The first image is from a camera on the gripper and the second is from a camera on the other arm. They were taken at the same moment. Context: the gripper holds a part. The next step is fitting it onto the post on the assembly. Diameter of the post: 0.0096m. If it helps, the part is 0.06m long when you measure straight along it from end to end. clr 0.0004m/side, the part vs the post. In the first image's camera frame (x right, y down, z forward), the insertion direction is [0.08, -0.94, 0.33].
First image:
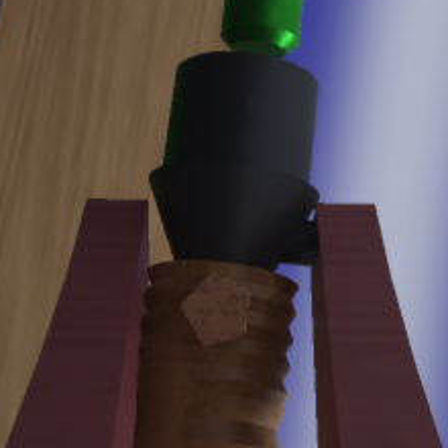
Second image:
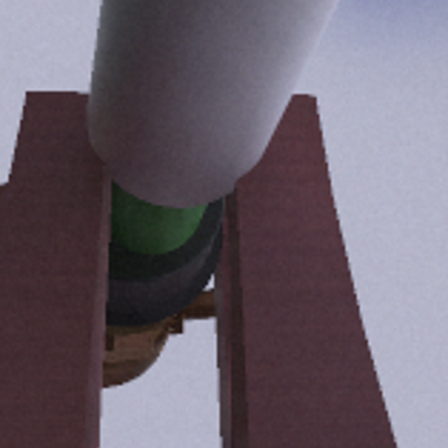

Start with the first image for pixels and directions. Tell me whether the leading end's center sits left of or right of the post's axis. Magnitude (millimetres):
1 mm left
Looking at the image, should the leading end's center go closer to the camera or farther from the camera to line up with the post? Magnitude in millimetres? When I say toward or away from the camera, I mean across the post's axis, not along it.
2 mm closer
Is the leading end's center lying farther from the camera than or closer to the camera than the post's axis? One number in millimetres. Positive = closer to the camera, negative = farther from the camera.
-2
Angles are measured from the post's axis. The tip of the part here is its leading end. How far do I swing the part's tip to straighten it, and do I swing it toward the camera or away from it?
2°, toward the camera
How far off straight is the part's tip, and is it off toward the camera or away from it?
2°, away from the camera
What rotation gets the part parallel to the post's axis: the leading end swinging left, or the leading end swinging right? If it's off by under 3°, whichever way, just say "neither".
neither
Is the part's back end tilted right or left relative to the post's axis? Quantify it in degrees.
1° left
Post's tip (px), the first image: x=258, y=50
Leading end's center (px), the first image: x=247, y=78
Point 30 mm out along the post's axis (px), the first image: x=232, y=299
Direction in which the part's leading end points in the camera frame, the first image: [0.10, -0.93, 0.36]
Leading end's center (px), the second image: x=137, y=192
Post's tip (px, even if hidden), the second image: x=150, y=207
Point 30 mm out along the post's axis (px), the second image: x=131, y=269
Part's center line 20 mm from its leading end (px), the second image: x=122, y=244
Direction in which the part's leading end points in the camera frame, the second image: [0.13, -0.42, -0.90]
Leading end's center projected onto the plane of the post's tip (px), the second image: x=139, y=185
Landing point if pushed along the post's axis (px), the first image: x=250, y=56
